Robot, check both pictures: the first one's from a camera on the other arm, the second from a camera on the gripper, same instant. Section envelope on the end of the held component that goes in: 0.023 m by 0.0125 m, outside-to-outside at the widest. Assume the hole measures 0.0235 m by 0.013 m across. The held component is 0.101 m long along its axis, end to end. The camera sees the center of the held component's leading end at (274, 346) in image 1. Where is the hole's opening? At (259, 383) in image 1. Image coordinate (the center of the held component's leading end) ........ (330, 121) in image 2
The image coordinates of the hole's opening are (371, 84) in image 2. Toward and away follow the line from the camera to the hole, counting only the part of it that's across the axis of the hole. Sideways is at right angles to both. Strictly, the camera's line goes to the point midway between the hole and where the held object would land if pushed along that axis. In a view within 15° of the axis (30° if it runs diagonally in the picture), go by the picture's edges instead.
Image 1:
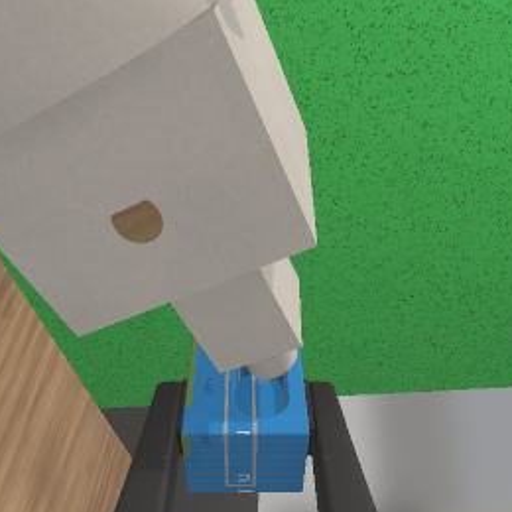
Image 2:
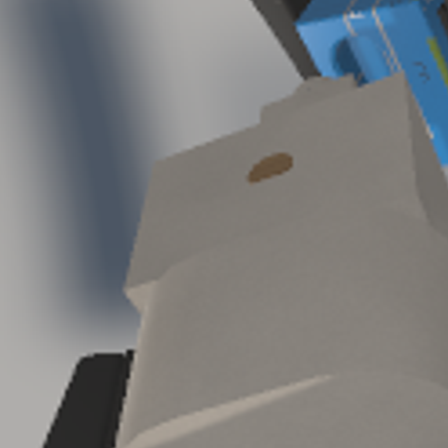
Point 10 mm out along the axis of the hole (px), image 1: (260, 354)
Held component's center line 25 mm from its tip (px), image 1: (227, 265)
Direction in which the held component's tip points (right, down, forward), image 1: [0.43, 0.67, 0.60]
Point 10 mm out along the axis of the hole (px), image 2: (353, 113)
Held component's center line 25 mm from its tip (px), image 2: (330, 190)
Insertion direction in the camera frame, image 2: [0.38, -0.75, 0.54]
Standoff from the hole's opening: 14.0 mm
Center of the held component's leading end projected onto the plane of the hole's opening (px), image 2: (355, 80)
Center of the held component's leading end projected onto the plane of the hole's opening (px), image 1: (272, 387)
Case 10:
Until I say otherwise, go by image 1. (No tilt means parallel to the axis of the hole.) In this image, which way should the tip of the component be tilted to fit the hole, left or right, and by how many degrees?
Left, 26 degrees
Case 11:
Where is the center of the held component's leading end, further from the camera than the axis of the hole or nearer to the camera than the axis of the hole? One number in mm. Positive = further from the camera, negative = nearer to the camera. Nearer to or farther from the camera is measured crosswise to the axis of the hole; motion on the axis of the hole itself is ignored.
-1.4
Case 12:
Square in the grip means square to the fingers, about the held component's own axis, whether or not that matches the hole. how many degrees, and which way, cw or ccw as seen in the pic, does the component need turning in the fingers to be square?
23° cw
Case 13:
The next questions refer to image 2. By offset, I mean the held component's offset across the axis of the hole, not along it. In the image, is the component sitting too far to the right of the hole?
No
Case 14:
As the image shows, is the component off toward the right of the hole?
No
